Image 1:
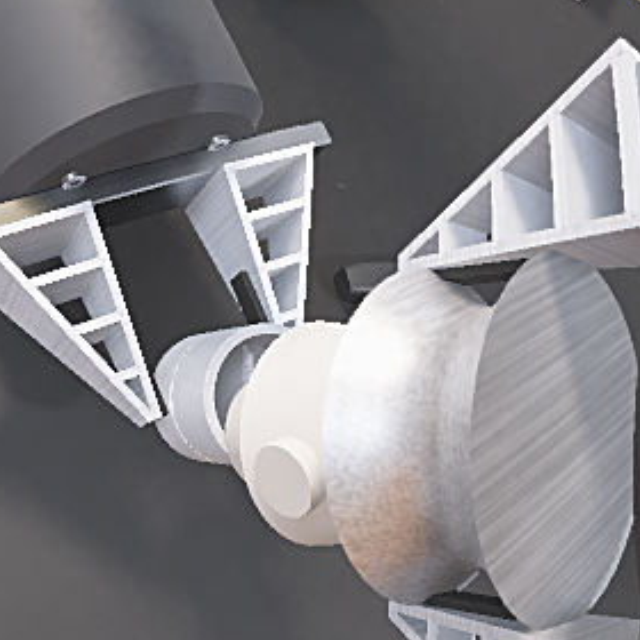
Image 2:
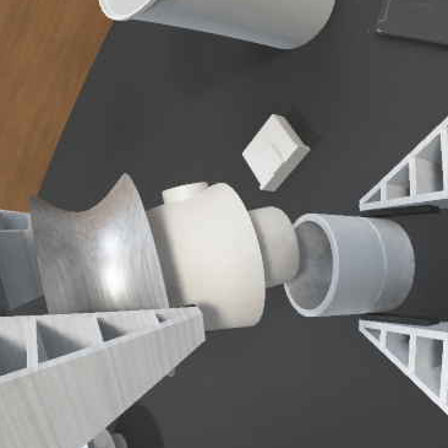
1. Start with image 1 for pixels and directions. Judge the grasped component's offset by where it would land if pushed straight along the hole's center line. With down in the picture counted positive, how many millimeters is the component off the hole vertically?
6.7 mm
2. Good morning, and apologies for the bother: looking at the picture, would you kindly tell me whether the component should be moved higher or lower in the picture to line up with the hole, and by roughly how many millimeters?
Higher, by 6.7 mm
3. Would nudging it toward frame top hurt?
No
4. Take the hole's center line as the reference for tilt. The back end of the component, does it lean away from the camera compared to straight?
Yes
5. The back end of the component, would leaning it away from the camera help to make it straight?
No
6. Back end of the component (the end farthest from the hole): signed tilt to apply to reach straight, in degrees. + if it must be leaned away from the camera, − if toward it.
-14°
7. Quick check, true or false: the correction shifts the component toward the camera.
False
